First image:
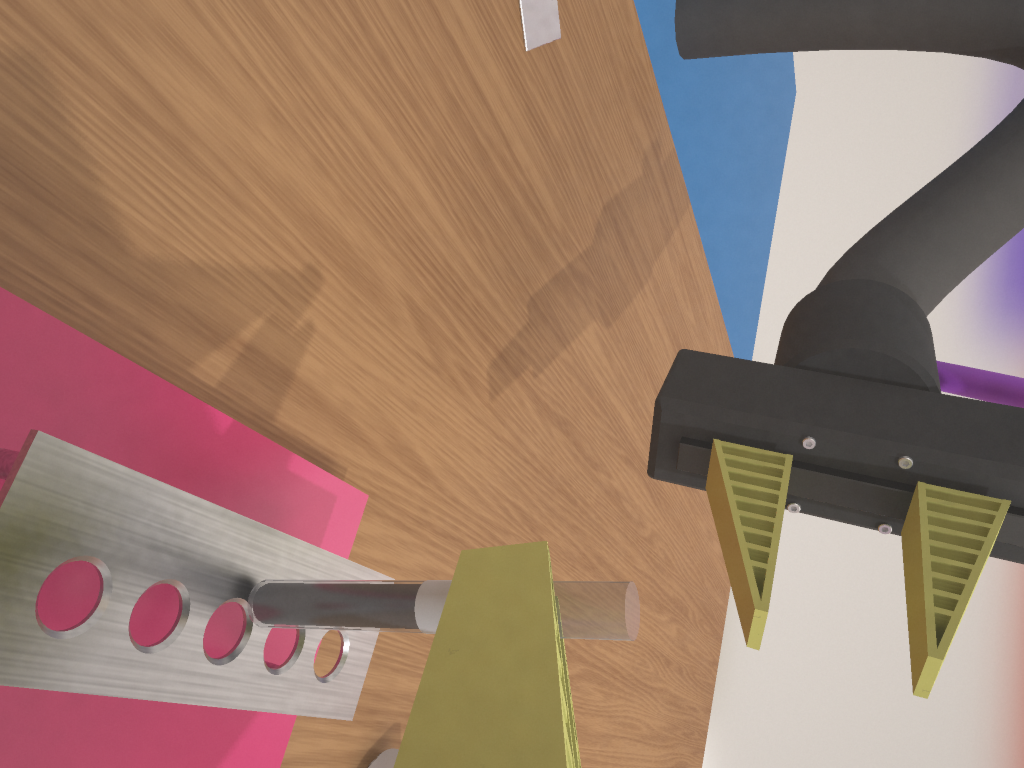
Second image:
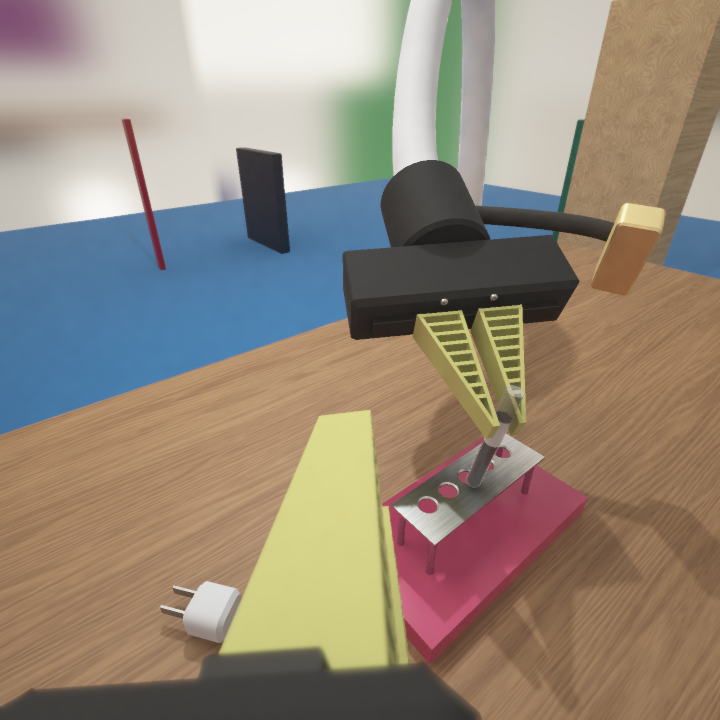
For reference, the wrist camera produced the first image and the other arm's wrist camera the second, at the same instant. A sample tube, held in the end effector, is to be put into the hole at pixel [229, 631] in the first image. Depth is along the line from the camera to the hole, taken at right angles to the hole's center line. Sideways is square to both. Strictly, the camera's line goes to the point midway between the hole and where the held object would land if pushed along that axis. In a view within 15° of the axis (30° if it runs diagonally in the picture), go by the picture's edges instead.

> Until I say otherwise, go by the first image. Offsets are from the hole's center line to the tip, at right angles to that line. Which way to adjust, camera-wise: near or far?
Near.
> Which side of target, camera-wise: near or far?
Far.
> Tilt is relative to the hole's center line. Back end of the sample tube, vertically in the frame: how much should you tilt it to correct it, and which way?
10.4°, down
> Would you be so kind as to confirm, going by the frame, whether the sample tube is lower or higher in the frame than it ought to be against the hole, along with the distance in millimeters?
Higher, 7.2 mm
